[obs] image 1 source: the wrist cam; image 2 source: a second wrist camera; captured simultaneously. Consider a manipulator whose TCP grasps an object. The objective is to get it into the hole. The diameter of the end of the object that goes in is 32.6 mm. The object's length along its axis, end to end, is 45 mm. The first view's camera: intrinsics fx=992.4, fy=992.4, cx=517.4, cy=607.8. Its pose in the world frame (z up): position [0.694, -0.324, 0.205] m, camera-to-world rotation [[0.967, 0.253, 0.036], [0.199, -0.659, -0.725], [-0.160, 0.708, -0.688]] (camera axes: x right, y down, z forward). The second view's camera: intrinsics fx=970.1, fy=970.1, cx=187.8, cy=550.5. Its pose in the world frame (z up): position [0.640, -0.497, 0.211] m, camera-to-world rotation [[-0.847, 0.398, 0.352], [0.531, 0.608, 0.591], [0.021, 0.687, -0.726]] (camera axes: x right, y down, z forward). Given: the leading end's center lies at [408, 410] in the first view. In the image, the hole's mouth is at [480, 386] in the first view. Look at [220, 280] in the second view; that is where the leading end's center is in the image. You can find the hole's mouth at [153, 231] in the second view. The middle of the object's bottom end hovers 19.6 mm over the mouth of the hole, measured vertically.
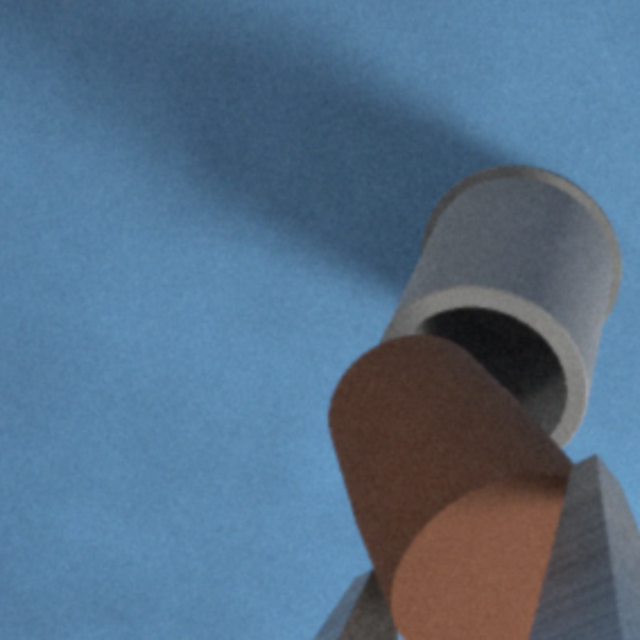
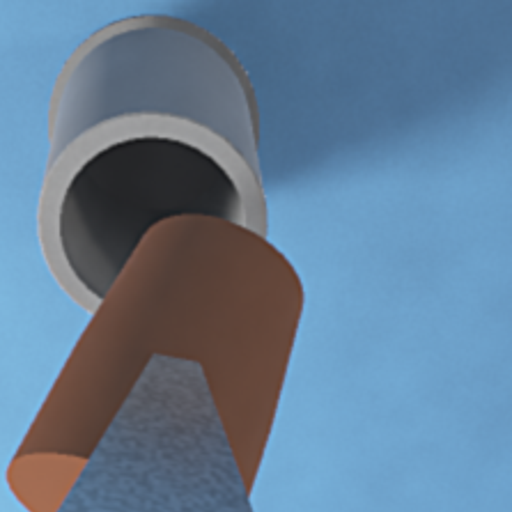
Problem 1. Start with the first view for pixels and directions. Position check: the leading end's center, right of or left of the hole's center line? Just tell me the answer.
left

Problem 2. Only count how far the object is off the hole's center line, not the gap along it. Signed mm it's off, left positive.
10 mm

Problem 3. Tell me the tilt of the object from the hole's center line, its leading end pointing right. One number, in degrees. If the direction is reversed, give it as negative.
-29

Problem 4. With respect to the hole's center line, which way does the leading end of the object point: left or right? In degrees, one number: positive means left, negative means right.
29

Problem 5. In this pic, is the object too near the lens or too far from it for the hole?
Too near

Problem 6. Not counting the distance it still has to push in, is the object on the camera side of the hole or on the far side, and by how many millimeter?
On the camera side, 4 mm.

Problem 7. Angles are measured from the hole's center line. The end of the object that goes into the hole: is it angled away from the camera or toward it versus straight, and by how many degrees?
Away from the camera, 13°

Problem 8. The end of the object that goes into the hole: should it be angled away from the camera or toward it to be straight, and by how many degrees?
Toward the camera, 13°
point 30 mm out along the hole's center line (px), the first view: [447, 485]
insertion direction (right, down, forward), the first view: [0.16, -0.71, 0.69]
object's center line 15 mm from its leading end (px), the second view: [188, 353]
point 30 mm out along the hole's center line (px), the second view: [151, 318]
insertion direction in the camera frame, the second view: [-0.02, -0.69, 0.73]
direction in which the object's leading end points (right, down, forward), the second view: [0.34, -0.87, 0.36]
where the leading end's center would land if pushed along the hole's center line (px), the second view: [215, 226]
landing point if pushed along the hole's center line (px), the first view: [433, 349]
